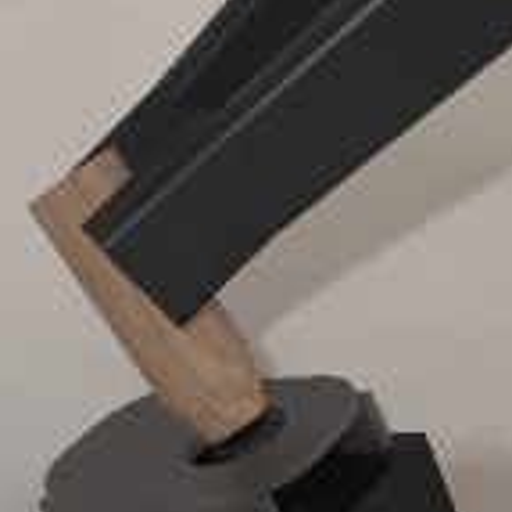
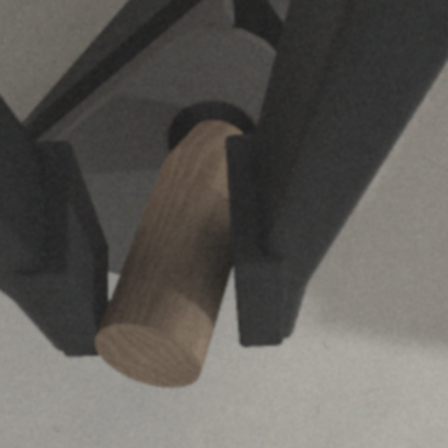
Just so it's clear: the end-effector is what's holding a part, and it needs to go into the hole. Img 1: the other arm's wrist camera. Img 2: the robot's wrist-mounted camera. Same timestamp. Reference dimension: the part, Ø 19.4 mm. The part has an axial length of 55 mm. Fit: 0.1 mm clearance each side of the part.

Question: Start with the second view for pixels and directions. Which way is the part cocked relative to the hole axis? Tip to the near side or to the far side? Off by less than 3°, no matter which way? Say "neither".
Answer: Near side
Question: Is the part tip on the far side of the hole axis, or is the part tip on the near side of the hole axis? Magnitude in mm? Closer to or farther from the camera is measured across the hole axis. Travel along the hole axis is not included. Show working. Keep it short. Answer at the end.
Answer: The second view: tip at (220, 146), hole at (213, 146)
The first view: tip at (238, 424), hole at (234, 435)
Let g be the gap along the axis, d the offset away from the second view's camera, and s the offset to the right in the second view
s ≈ 1.4 mm
In the second view it looks 0.0 mm out along the axis: 0.54 g + 0.84 d - 0.01 s = 0.0
In the first view it looks 1.5 mm out along the axis: 0.92 g - 0.04 d - 0.38 s = 1.5
Solving: g = 2.1 mm, d = -1.4 mm
Answer: 1.4 mm to the near side
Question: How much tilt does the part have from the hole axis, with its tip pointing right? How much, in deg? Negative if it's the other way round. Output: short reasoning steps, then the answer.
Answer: Tip at (220, 146)
50 mm back along its center line: (155, 337)
If it were straight, that would be at (229, 314)
The difference has a component of 76.9 px left
At about 5.68 px/mm, that's 76.9 / 5.68 = 13.5 mm
Its tail end leans asin(13.5 / 50) = 16° that way, so its tip points right
Answer: 16
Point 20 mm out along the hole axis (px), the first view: (193, 342)
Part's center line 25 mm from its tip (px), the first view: (162, 311)
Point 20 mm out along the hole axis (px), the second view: (216, 205)
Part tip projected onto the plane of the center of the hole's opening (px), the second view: (220, 140)
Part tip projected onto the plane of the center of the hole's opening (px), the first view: (243, 434)
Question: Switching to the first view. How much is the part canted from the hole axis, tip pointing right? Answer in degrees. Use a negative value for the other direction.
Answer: 10
